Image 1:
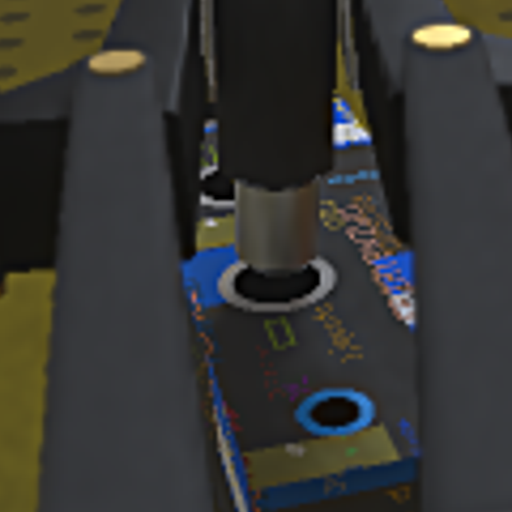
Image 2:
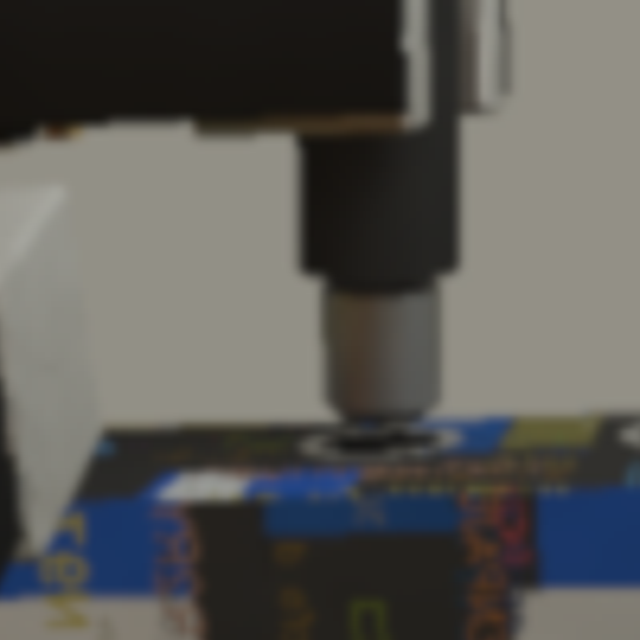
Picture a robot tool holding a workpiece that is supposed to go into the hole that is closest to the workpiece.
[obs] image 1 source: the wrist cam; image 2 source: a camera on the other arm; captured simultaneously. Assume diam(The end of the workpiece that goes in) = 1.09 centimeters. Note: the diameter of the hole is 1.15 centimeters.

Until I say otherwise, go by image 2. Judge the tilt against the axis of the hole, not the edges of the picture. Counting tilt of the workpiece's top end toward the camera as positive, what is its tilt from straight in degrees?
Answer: 5°
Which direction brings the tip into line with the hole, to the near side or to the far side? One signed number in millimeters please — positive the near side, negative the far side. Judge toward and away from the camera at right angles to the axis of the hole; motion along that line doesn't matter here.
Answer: -1
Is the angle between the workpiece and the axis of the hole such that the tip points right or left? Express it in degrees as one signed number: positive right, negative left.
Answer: -2
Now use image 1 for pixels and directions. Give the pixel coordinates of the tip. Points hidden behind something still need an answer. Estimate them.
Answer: (278, 262)
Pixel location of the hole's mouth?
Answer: (276, 280)
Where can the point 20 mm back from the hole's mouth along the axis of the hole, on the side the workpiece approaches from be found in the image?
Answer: (264, 142)
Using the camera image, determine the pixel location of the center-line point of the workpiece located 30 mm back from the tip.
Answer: (275, 39)
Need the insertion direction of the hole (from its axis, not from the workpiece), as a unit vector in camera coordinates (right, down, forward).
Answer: [0.06, 0.95, 0.32]
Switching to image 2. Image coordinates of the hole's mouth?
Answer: (380, 442)
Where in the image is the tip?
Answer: (382, 416)
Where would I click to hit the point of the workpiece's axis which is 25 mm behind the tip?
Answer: (378, 147)
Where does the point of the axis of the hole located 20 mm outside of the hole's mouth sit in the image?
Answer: (367, 226)
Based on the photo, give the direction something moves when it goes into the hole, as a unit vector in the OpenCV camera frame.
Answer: [0.04, 0.99, 0.14]
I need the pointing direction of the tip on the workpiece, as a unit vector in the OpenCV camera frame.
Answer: [-0.02, 0.98, 0.22]
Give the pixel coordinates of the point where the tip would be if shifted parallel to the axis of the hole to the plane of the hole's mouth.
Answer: (384, 443)
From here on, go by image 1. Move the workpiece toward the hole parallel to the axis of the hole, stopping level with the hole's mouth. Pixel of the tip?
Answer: (279, 278)
